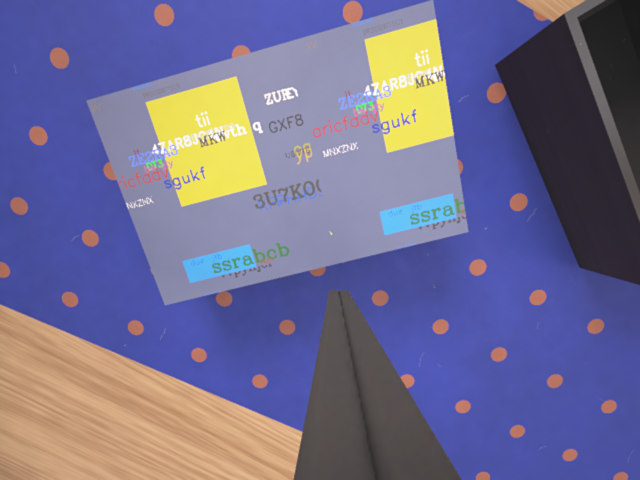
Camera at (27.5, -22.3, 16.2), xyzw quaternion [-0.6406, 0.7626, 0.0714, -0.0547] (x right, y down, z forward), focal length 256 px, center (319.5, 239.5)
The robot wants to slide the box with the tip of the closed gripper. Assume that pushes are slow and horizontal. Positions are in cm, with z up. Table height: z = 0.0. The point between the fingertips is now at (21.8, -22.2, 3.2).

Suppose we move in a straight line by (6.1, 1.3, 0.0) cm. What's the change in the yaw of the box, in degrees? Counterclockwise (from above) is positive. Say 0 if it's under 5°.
0

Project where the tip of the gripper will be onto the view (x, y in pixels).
(292, 190)

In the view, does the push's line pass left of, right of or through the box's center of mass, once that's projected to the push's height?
Through it

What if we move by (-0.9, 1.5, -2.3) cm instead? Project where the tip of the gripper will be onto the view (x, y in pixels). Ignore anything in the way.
(315, 302)

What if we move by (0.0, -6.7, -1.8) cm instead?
(447, 269)

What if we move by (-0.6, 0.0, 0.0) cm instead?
(340, 310)

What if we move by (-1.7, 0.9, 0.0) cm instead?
(326, 330)

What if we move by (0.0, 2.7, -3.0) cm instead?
(294, 288)

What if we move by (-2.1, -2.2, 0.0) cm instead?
(383, 329)
